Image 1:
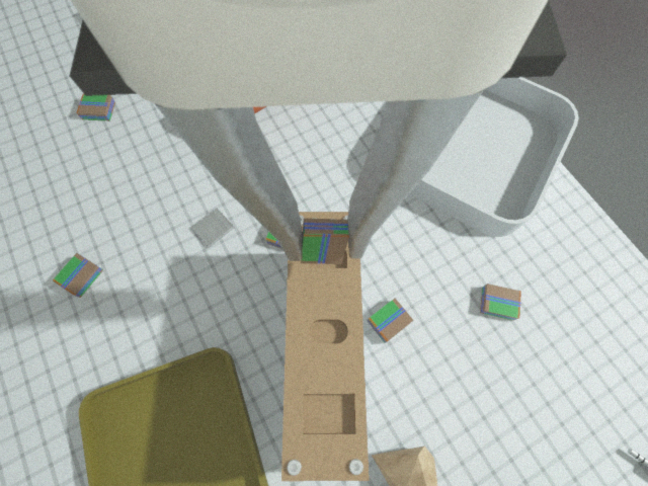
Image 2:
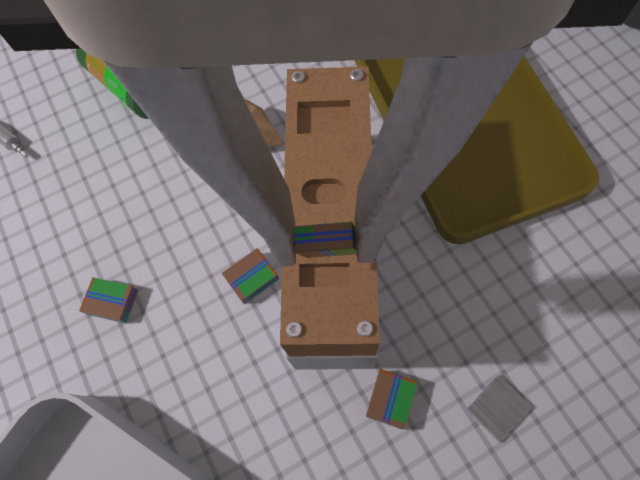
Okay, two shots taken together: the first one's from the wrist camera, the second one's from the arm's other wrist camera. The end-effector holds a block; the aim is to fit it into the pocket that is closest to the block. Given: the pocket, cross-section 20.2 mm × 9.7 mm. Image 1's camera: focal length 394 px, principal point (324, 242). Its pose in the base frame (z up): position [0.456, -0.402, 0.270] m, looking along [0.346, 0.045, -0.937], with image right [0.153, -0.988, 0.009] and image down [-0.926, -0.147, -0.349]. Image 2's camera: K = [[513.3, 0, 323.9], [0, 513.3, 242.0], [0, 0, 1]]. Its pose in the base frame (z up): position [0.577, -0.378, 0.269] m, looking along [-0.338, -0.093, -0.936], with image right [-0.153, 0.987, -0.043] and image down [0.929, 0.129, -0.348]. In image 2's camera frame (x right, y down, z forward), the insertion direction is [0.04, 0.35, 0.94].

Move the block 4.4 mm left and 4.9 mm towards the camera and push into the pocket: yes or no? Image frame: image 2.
No. Swing the block's top 7.3° right and 13.8° away from the camera, pivoting on its lower end. Then make that move, and push it straight in.
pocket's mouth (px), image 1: (327, 259)
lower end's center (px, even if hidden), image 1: (320, 256)
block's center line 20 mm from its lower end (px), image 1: (325, 231)
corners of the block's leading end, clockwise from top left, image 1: (301, 249), (339, 249), (340, 263), (301, 263)
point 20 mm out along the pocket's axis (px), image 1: (328, 246)
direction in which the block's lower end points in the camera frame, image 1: [-0.11, 0.57, 0.82]
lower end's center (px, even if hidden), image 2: (332, 244)
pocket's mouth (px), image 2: (324, 275)
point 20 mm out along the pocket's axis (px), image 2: (321, 259)
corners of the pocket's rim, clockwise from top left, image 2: (299, 263), (349, 262), (349, 286), (298, 287)
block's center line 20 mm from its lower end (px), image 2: (324, 238)
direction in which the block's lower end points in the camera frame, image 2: [0.14, 0.10, 0.98]
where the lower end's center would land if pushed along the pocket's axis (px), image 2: (333, 262)
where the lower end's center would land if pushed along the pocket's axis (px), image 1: (320, 269)
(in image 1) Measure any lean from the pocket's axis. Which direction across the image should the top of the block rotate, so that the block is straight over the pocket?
Left
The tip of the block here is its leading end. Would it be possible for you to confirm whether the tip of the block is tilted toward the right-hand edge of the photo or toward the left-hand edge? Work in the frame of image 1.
It is tilted toward the left-hand edge.
